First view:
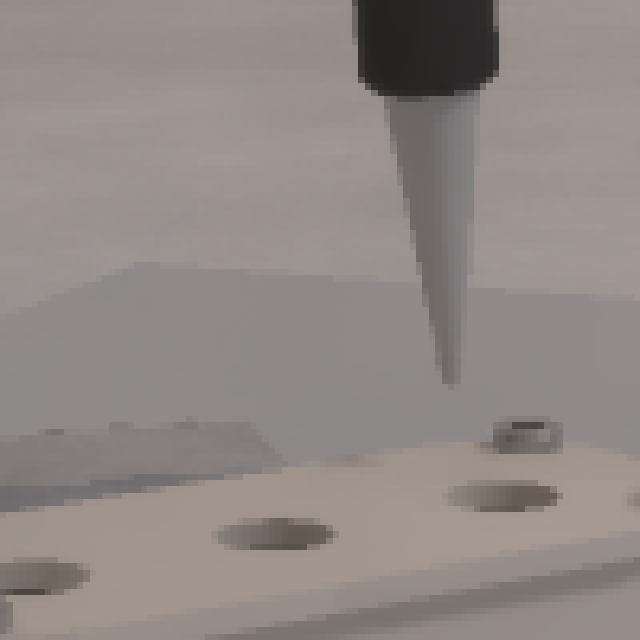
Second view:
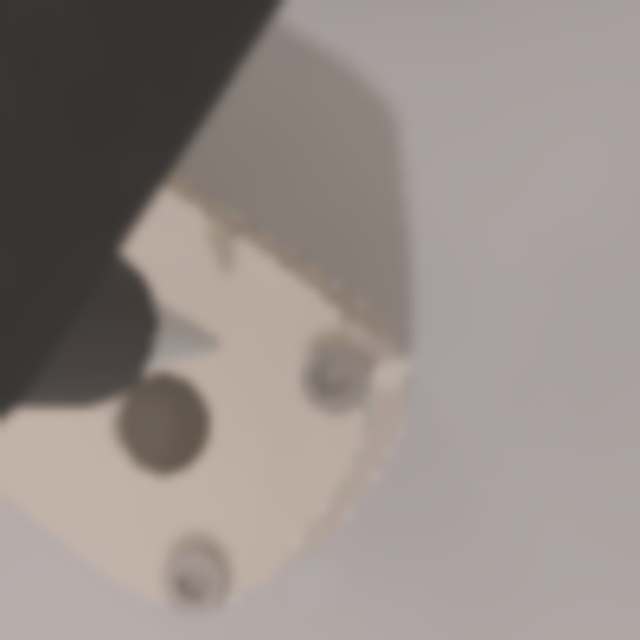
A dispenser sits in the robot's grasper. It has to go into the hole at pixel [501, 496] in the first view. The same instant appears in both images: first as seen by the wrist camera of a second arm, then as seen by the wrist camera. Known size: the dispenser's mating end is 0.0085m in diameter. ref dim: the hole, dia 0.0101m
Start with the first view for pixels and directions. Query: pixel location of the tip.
[452, 383]
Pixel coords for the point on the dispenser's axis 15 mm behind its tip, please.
[440, 216]
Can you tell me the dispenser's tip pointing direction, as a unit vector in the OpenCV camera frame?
[0.07, 0.95, 0.30]
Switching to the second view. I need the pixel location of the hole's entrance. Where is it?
[161, 423]
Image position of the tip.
[211, 343]
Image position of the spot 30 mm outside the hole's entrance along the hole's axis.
[44, 439]
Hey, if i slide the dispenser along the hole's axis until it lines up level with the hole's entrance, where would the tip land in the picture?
[233, 345]
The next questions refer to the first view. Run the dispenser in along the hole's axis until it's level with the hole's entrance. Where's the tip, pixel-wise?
[453, 469]
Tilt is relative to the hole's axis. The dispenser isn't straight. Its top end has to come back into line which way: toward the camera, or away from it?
away
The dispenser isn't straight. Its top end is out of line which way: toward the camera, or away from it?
toward
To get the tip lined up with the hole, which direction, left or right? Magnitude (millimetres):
4.2 mm right
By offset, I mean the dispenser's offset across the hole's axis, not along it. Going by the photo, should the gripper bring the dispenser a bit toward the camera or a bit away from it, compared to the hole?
A bit toward the camera, 9.5 mm.
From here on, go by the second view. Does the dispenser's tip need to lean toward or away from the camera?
It needs to lean away from the camera.
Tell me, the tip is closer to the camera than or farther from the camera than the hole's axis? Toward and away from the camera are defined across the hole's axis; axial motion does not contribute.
Closer
